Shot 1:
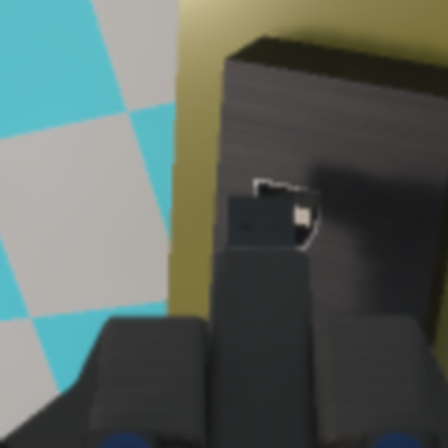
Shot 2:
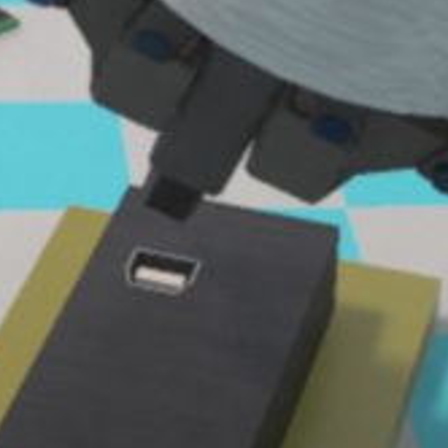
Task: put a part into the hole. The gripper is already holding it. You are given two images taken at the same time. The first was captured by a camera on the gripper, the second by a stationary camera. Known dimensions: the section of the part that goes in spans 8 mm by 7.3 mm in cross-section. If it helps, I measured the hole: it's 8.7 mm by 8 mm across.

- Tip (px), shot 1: x=261, y=216
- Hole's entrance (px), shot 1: x=285, y=215
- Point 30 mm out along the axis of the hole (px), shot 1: x=196, y=312
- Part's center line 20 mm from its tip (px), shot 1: x=261, y=338
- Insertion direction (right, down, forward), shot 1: [0.35, -0.39, 0.85]
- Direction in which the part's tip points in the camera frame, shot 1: [0.00, -0.70, 0.71]
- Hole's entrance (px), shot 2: x=160, y=271
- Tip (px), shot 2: x=170, y=195
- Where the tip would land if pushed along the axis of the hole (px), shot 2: x=167, y=257
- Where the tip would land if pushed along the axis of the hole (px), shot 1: x=288, y=189
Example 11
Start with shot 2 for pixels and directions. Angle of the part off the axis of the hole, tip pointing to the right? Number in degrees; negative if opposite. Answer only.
-15.3
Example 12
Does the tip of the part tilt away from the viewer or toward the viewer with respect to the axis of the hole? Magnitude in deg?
23.9° away
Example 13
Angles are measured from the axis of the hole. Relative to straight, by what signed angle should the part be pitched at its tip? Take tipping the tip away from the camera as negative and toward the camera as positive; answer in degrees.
+23.9°
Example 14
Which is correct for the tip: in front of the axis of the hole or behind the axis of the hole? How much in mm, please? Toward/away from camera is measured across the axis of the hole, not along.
3.6 mm behind
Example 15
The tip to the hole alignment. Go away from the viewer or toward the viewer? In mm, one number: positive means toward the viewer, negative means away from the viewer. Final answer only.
3.6
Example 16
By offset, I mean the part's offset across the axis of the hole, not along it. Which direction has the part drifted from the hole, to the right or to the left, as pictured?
It has drifted to the right.
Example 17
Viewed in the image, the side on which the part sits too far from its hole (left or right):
Right
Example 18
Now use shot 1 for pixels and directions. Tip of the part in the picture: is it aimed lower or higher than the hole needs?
higher
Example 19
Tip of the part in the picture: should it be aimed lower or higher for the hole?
lower
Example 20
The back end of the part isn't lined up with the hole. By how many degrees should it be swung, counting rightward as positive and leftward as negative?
-19.0°
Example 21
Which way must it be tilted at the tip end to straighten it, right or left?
right
